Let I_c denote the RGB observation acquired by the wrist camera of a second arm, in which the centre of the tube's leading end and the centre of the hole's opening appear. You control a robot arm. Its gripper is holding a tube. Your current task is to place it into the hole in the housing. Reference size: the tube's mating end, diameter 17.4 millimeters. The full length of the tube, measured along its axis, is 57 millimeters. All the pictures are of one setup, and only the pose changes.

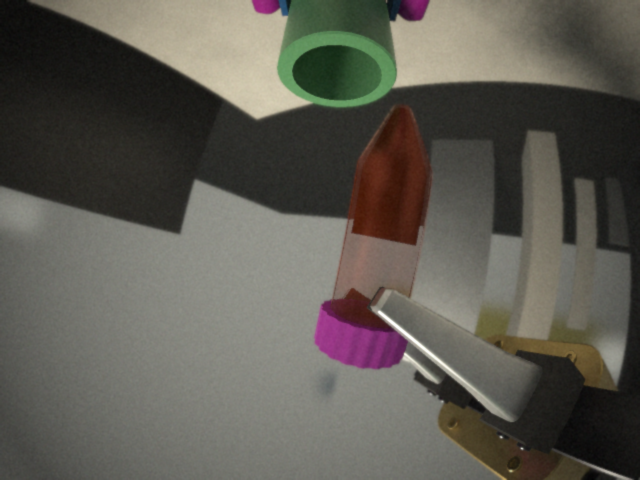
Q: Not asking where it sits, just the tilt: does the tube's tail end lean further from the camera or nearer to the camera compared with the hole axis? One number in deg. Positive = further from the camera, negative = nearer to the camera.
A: 6
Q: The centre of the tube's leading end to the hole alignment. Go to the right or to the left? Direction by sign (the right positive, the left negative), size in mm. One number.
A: -15.0
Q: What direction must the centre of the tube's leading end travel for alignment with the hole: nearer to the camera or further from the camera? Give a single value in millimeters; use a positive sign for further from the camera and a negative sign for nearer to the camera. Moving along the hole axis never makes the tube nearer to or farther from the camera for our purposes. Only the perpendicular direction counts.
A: -7.3

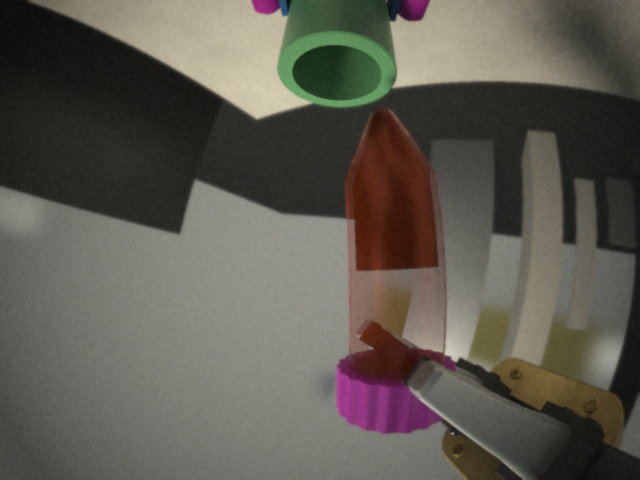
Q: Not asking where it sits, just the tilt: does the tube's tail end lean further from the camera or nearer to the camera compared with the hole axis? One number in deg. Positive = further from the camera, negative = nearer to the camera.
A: -3
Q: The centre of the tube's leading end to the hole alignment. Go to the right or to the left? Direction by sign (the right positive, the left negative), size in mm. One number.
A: -9.7

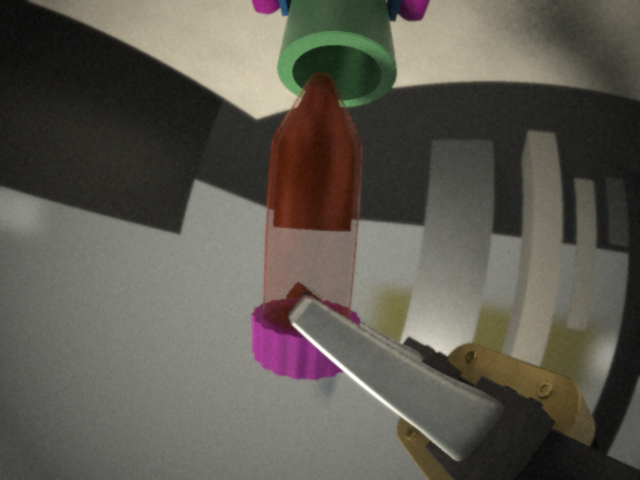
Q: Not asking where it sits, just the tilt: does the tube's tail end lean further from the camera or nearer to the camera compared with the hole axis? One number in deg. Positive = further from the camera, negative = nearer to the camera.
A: 9
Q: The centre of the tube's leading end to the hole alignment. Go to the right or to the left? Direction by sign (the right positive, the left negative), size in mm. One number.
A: 3.3
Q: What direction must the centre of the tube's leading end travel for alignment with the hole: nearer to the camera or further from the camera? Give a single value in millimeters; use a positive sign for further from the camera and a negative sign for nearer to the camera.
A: 3.7
